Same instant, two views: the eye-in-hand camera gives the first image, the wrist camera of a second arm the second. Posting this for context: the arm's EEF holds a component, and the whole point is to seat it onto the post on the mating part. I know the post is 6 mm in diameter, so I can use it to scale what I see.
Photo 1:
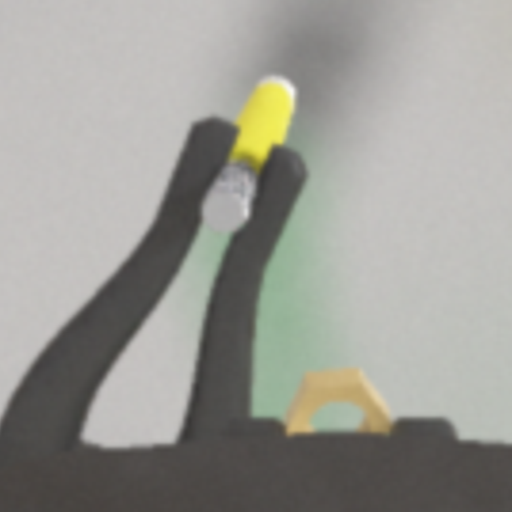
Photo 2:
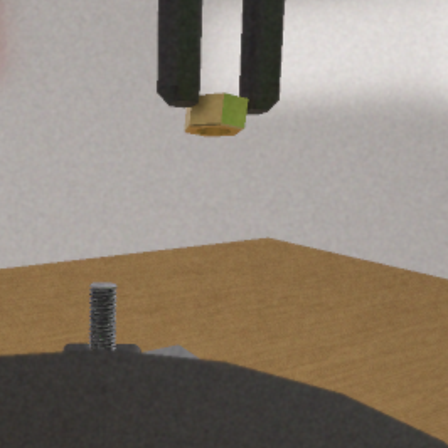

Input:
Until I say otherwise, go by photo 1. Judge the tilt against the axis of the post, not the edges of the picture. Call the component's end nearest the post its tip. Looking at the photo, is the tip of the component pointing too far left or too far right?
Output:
It's pointing too far left.
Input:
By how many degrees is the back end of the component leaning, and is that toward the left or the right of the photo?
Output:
3.5°, toward the right.
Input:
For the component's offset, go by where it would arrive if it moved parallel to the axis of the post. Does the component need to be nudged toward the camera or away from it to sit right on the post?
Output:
Toward it
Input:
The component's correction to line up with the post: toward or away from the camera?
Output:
Toward
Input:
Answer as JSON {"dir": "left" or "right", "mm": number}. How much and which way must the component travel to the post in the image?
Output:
{"dir": "left", "mm": 17.0}
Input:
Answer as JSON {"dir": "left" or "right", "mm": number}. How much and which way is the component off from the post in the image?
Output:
{"dir": "right", "mm": 17.0}
